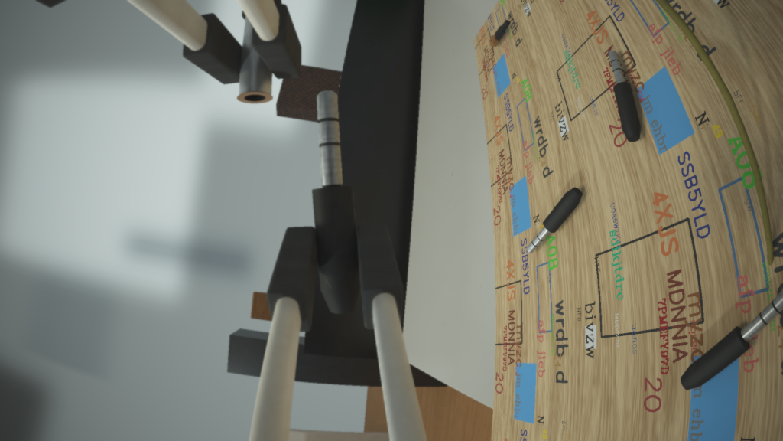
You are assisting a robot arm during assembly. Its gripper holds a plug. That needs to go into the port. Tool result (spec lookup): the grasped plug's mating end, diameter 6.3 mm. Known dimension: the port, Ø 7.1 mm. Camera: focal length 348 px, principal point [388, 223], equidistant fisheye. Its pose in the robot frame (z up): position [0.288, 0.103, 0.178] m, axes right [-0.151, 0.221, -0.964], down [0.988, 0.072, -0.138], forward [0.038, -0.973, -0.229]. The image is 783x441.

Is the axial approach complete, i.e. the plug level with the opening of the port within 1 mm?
Yes
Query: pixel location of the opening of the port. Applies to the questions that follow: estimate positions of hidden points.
[254, 97]
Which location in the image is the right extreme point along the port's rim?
[265, 97]
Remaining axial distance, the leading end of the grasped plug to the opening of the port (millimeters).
0.8 mm
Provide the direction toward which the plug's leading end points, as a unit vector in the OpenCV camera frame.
[-0.08, -1.00, -0.05]
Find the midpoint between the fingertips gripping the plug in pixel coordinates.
[337, 242]
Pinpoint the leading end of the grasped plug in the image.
[326, 92]
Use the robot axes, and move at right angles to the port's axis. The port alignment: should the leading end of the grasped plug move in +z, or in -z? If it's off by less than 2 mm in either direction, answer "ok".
+z
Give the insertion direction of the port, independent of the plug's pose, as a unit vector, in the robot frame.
[-0.98, -0.04, 0.18]
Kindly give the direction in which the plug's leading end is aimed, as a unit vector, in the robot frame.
[-0.97, -0.04, 0.22]
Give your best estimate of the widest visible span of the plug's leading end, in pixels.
14 px
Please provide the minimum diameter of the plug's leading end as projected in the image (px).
5 px
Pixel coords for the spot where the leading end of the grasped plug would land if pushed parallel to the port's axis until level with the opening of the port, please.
[327, 90]
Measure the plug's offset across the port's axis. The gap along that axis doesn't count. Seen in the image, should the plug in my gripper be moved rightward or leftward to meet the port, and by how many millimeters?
Leftward, 23.0 mm
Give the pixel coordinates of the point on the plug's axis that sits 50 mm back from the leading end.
[337, 254]
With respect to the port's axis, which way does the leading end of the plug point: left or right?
Left
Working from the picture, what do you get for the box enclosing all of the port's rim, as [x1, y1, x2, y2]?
[244, 94, 265, 101]
